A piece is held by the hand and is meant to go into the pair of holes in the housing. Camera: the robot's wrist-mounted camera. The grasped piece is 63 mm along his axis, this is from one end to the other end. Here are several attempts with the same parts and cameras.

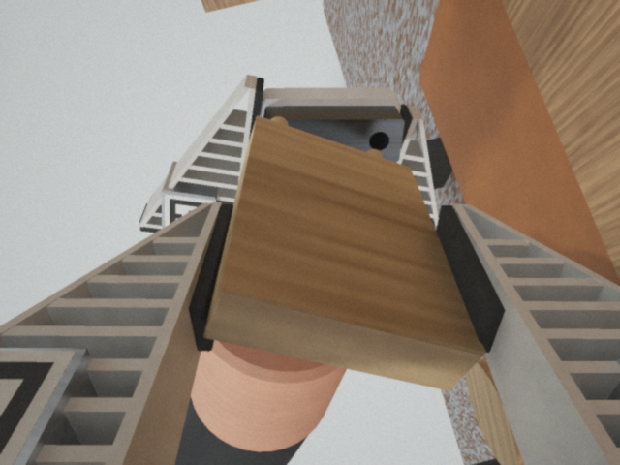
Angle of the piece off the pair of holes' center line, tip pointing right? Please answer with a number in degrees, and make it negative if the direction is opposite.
+1

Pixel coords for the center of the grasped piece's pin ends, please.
(326,141)

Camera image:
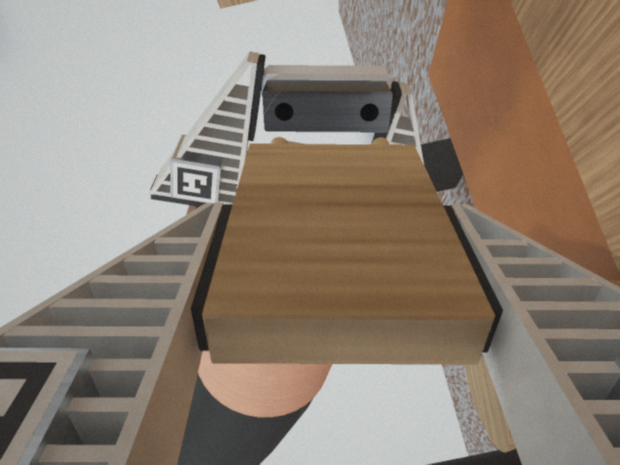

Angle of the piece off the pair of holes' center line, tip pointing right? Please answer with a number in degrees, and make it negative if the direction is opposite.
0

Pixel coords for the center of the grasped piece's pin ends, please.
(329,145)

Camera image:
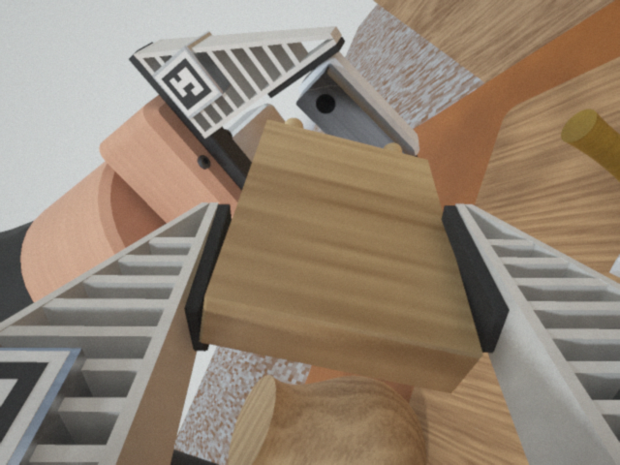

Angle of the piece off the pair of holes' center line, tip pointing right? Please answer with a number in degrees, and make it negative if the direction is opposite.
-5

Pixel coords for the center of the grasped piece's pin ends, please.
(343,138)

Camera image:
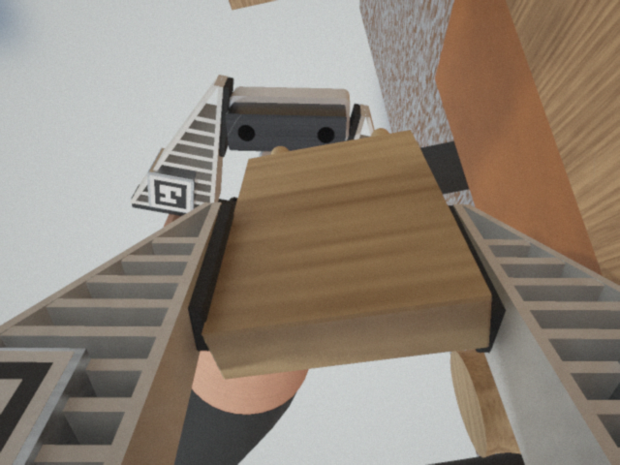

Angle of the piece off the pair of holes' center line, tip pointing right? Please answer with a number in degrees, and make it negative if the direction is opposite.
-2

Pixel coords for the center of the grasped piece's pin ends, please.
(329,145)

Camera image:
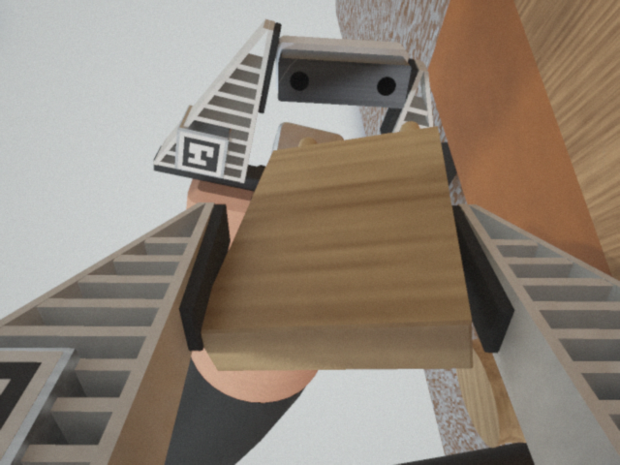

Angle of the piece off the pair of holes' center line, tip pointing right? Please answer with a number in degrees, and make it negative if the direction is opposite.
+9

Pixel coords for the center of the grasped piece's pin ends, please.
(357,137)
